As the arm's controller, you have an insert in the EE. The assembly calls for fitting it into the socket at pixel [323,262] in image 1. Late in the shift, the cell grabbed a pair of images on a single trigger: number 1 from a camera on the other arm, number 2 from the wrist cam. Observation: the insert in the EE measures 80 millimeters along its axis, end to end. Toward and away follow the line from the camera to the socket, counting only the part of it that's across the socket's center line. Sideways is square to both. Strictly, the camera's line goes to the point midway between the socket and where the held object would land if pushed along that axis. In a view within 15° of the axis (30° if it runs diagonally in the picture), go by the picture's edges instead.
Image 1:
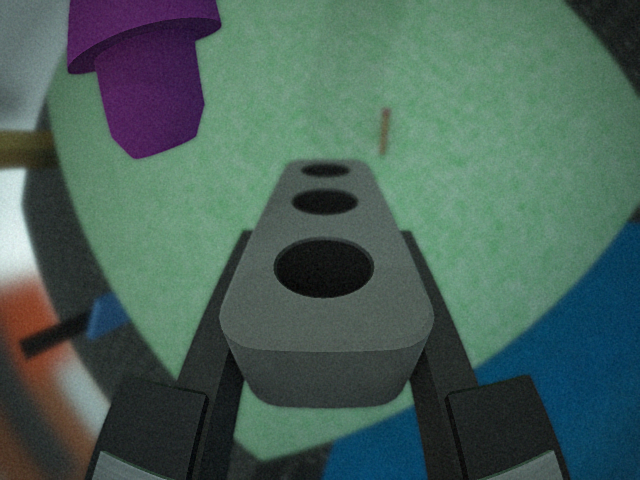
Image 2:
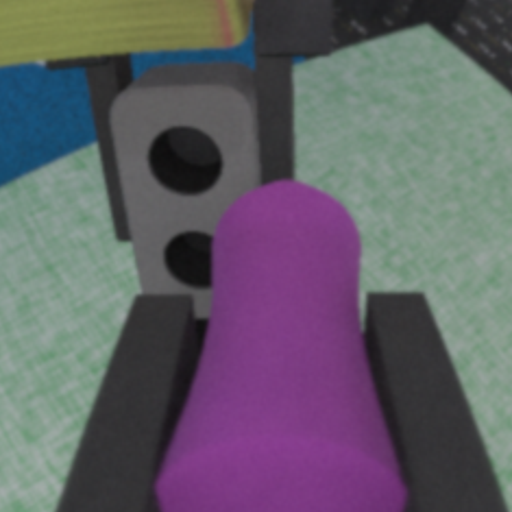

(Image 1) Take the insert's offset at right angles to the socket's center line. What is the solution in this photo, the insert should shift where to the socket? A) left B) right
B
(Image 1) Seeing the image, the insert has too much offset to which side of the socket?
The left
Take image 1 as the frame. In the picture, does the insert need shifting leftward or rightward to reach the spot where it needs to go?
It needs shifting rightward.
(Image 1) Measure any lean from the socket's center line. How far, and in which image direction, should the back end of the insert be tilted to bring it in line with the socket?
5° to the right
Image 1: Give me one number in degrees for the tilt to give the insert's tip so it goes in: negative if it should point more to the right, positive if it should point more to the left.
+5°
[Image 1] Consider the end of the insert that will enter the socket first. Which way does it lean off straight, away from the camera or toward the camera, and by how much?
Away from the camera, 2°
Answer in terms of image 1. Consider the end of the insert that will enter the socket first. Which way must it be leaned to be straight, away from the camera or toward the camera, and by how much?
Toward the camera, 2°
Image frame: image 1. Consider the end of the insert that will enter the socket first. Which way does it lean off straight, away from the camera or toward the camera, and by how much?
Away from the camera, 2°
